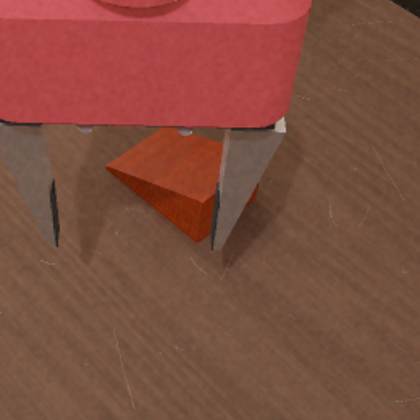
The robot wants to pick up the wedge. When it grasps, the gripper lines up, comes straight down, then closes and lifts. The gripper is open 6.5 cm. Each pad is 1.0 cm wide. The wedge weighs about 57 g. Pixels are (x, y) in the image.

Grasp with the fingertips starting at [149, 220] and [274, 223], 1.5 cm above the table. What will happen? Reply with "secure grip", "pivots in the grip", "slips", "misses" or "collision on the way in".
slips
